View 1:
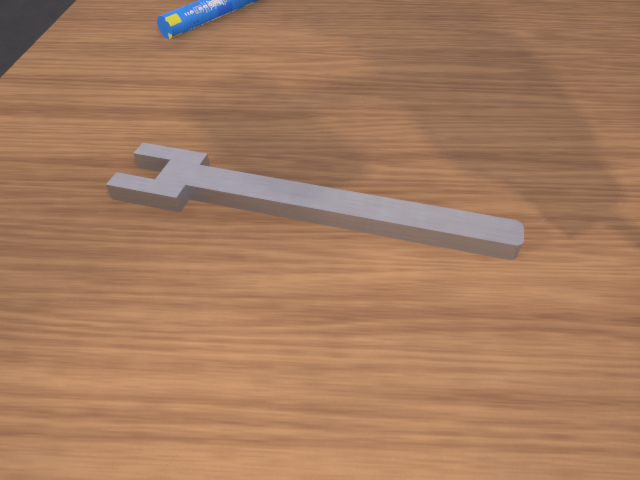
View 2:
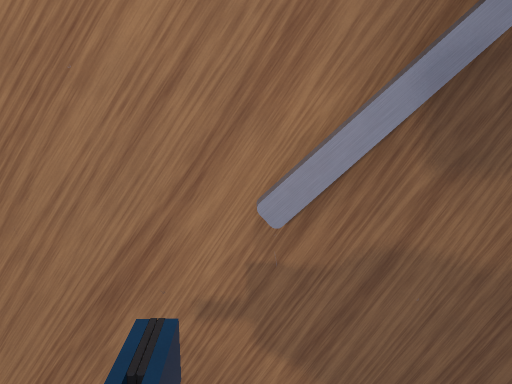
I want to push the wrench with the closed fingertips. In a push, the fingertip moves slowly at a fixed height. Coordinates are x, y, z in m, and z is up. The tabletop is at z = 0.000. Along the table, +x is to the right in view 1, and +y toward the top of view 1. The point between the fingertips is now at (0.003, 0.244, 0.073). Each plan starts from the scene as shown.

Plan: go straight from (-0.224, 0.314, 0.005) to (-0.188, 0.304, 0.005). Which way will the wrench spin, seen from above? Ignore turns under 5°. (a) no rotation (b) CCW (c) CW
a

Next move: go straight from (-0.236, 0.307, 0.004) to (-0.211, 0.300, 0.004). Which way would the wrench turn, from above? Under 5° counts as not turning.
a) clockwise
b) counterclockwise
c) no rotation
c

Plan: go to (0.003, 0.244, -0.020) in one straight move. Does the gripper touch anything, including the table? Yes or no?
Yes

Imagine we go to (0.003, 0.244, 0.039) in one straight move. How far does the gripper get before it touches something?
All the way

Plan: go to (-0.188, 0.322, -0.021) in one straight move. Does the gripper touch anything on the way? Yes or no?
Yes
